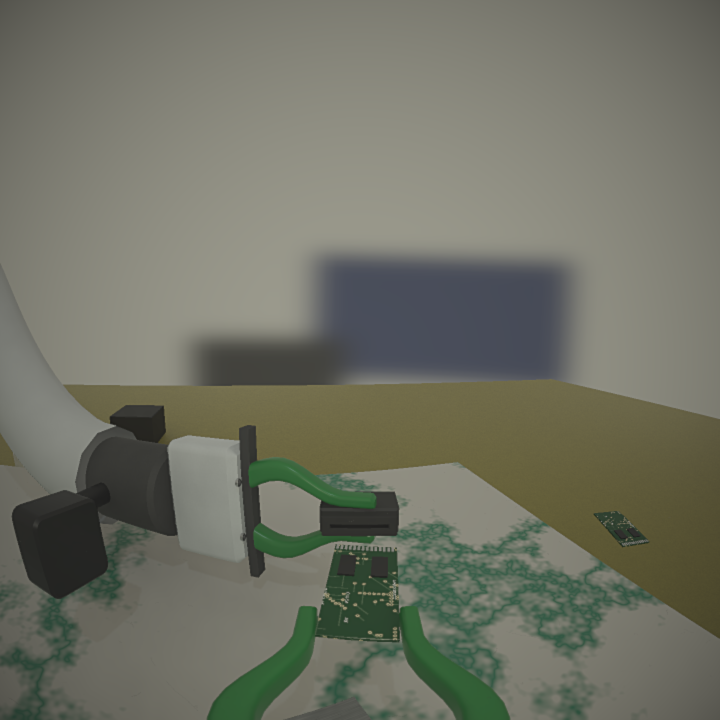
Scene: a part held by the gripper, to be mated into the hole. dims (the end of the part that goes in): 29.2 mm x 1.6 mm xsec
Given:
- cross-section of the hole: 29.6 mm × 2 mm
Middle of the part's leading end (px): (366, 547)
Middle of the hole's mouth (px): (359, 526)
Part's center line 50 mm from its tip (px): (359, 618)
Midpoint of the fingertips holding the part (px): (358, 614)
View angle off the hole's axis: 25 degrees
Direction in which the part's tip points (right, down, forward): [0.07, -0.10, 0.99]
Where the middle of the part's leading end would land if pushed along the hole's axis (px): (365, 534)
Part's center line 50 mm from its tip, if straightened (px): (368, 609)
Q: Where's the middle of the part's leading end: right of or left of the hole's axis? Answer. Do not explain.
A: Right
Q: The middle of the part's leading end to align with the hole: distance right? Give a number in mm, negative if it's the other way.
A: -3
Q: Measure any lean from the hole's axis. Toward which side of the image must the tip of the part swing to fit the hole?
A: Left
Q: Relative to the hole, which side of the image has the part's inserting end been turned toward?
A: Right
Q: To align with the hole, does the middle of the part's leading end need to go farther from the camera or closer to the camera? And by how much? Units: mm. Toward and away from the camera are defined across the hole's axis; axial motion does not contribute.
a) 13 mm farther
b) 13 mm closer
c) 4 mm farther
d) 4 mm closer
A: d
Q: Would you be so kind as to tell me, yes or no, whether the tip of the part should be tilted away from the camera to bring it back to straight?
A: Yes
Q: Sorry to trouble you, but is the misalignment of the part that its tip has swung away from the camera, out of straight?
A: No
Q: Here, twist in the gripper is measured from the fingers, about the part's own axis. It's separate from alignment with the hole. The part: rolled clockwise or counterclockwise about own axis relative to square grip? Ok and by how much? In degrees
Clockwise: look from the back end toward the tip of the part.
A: Clockwise, 2 degrees
